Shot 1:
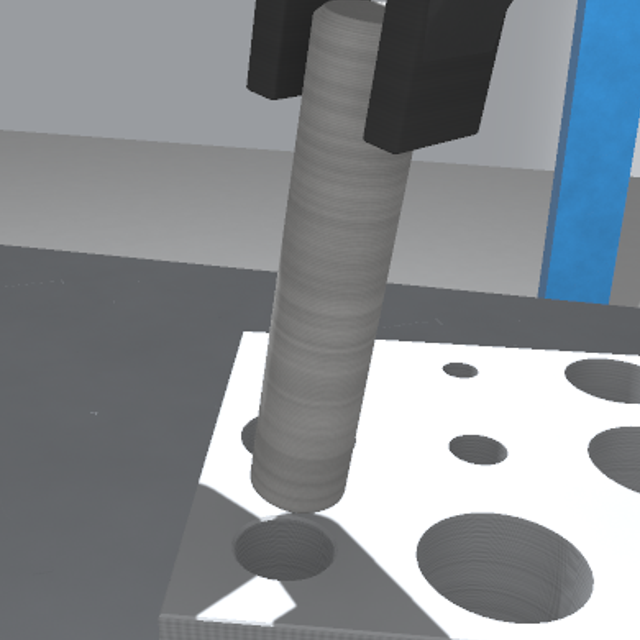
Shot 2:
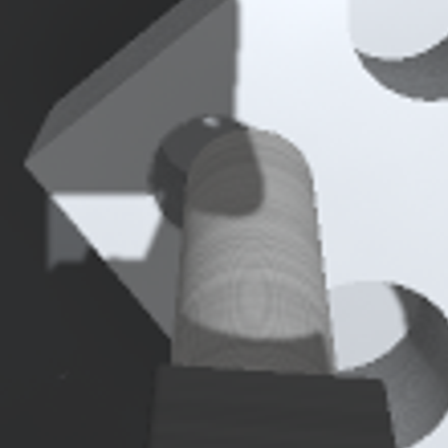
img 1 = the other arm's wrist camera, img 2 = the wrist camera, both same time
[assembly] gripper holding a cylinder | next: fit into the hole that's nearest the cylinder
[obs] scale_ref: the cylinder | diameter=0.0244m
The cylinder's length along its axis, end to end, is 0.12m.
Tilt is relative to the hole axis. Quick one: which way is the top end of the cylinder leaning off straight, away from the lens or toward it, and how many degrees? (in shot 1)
Toward the lens, 7°

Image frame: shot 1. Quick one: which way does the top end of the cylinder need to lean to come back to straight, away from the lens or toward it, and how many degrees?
Away from the lens, 7°

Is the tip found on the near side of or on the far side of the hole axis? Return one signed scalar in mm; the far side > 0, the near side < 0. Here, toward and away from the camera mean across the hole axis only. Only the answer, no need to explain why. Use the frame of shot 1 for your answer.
6.7

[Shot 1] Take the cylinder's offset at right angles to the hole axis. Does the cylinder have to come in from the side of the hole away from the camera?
Yes

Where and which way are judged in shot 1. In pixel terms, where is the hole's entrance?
[284, 546]

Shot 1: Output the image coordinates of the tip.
[296, 485]

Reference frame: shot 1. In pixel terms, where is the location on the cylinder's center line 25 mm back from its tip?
[310, 406]

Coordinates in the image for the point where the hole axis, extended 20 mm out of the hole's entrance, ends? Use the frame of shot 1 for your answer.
[287, 478]

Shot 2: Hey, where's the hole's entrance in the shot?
[213, 180]

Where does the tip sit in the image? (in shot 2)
[249, 185]

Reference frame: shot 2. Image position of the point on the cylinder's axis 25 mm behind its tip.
[250, 243]

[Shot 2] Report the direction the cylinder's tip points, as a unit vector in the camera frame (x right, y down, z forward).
[0.05, -0.56, 0.83]

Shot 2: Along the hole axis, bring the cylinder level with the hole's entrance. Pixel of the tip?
[246, 168]

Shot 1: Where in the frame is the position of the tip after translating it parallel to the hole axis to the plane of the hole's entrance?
[295, 530]
